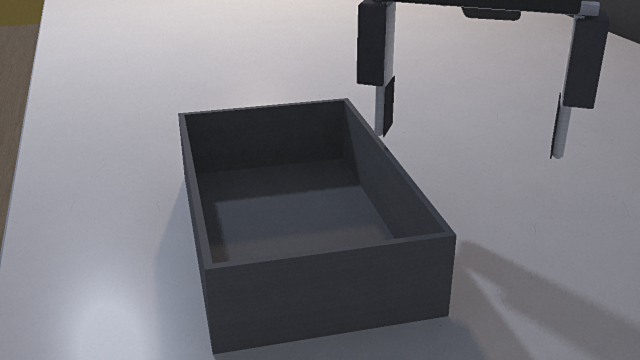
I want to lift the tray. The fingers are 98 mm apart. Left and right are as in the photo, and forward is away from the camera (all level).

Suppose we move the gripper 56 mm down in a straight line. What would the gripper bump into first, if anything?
The tray
